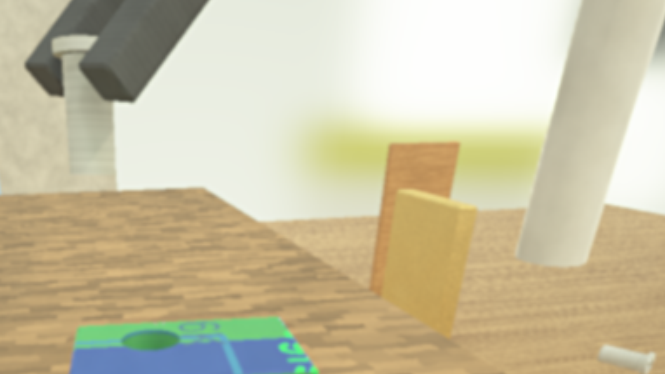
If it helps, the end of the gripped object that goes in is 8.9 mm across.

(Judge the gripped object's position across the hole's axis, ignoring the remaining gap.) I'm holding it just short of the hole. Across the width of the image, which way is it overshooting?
To the left.
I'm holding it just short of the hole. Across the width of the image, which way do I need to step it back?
To the right.
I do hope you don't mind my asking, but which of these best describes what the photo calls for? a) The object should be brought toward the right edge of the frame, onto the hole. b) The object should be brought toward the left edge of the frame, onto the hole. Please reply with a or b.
a
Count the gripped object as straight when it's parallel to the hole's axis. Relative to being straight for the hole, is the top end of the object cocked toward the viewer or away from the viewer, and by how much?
Away from the viewer, 6°
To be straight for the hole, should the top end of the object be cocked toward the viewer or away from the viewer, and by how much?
Toward the viewer, 6°
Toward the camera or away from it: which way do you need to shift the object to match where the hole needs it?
Toward
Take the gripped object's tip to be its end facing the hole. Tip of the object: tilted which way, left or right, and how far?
2° to the left
